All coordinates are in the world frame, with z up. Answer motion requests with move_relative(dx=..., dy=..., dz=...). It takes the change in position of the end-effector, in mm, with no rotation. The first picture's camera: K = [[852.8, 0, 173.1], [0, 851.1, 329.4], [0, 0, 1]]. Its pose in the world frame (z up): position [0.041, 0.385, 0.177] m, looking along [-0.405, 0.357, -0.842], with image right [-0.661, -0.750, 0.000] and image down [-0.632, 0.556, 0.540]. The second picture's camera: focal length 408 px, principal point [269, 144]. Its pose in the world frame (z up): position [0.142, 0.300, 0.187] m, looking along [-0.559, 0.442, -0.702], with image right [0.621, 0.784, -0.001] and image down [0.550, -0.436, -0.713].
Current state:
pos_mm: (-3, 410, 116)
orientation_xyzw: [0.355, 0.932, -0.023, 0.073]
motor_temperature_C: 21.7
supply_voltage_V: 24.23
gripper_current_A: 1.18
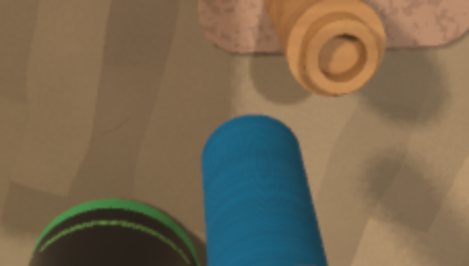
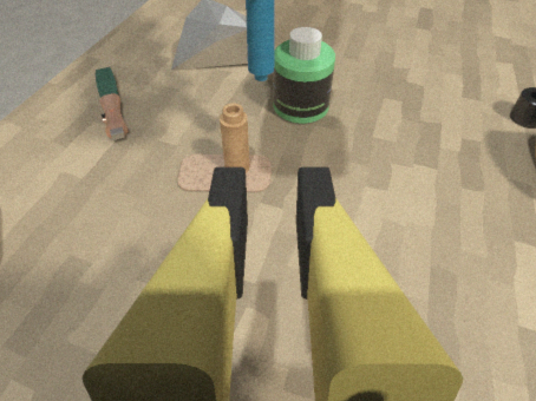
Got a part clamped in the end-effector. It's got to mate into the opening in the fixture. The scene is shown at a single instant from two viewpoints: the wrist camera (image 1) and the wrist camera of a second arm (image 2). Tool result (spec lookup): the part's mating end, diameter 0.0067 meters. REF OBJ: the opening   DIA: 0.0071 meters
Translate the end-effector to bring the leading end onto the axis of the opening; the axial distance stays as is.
move_relative(dx=-5, dy=-16, dz=0)
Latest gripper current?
1.18 A
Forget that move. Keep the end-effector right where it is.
move_relative(dx=0, dy=0, dz=0)
